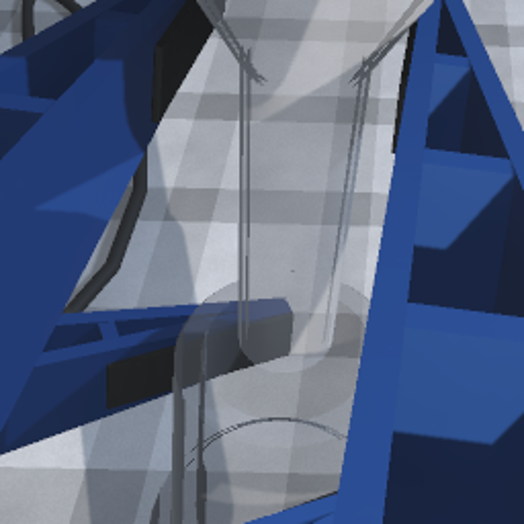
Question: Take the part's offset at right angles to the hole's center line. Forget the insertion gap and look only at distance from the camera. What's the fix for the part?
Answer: Move it away from the camera.
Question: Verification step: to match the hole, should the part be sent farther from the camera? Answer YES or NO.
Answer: YES
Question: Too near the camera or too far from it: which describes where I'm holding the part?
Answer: Too near the camera.
